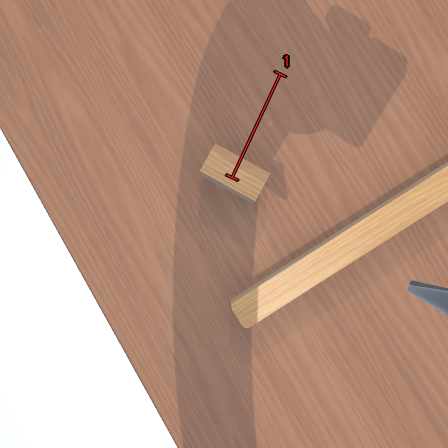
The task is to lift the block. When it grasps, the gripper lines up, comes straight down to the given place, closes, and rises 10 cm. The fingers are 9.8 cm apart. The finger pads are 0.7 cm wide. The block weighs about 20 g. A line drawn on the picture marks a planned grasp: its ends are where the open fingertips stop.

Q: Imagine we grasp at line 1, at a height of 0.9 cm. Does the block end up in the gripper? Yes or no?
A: No
